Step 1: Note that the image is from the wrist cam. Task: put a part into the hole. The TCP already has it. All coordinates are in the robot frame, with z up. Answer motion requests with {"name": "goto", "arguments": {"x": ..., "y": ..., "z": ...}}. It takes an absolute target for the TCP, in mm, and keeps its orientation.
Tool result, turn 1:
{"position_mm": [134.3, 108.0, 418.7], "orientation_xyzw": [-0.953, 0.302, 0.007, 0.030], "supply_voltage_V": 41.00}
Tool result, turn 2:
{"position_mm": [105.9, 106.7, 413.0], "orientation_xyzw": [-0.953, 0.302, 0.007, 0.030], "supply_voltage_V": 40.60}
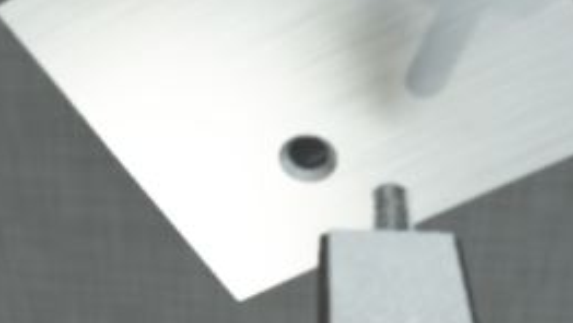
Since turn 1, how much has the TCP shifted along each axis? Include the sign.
[-28.4, -1.3, -5.7]

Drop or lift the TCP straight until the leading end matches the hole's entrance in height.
{"name": "goto", "arguments": {"x": 105.9, "y": 106.7, "z": 398.3}}
